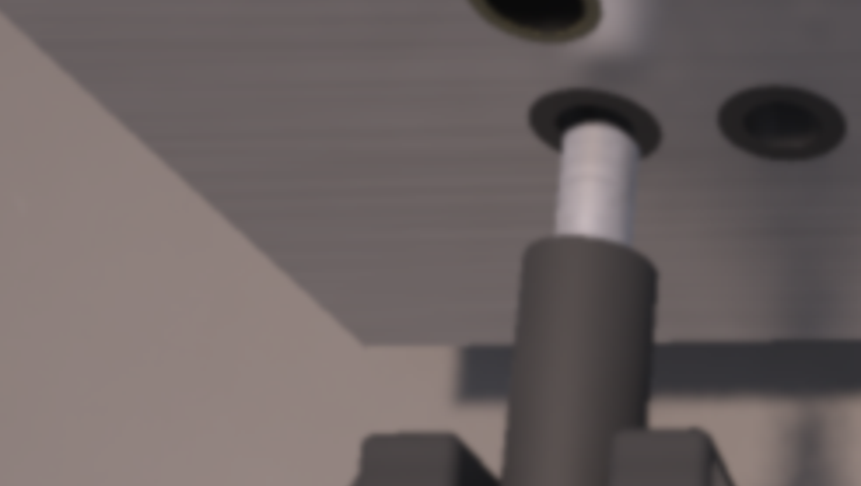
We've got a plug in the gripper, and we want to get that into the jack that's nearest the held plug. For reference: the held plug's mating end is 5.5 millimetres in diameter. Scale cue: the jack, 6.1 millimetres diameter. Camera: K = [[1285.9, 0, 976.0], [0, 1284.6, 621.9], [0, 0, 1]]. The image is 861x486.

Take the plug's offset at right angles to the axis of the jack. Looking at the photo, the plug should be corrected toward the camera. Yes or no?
No
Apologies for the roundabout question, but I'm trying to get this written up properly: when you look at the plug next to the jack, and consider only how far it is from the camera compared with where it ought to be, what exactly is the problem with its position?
It's too close to the camera
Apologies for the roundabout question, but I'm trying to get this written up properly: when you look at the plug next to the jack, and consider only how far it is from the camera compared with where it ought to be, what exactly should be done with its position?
Move it farther from the camera
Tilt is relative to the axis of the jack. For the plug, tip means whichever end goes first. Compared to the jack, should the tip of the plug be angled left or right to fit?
Left.
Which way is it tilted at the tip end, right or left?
right
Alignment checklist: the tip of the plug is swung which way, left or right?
right
